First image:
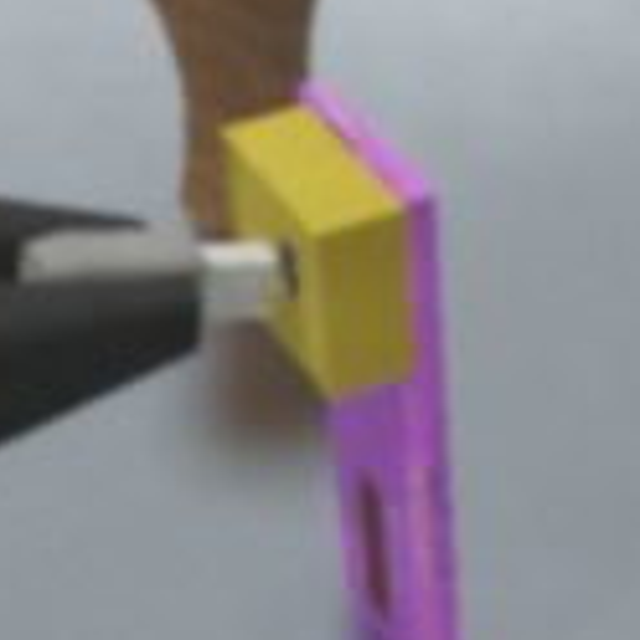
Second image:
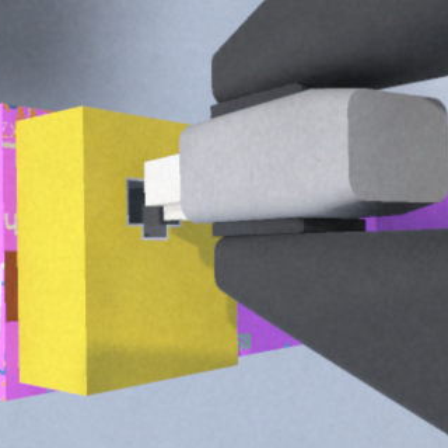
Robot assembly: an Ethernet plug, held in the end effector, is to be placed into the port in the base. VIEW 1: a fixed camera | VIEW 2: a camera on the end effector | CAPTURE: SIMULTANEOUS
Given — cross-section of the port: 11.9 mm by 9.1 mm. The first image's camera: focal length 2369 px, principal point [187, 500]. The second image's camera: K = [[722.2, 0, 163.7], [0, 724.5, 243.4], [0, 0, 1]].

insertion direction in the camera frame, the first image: [0.92, -0.31, 0.23]
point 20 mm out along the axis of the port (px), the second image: [251, 195]
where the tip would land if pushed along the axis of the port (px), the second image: [149, 187]

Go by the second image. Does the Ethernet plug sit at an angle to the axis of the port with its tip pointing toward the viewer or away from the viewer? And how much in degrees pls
away, 16 degrees

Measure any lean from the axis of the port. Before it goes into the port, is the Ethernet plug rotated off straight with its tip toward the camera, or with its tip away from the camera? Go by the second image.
It's rotated with its tip away from the camera.
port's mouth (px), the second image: [154, 203]

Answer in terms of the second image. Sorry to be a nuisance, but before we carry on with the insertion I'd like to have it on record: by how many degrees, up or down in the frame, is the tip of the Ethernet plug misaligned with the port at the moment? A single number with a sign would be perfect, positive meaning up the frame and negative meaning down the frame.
-2°
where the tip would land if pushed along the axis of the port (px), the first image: [295, 270]
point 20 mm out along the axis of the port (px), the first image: [189, 300]
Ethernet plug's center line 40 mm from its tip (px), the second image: [363, 153]
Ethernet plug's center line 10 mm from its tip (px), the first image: [215, 282]
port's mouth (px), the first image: [290, 269]

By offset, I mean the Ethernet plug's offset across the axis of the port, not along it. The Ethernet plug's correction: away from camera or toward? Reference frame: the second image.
Away from the camera.

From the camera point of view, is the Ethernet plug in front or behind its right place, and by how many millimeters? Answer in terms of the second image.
In front, 0.8 mm
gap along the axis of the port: 6.0 mm
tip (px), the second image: [176, 185]
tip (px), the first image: [265, 280]

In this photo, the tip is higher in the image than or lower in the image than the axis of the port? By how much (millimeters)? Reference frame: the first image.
lower, 0.6 mm
